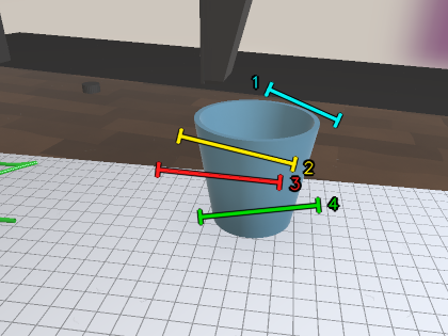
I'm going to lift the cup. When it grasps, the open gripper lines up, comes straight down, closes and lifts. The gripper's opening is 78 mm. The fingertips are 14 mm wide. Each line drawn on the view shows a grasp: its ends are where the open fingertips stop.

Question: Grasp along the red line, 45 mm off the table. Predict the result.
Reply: A finger hits the cup on the way in.
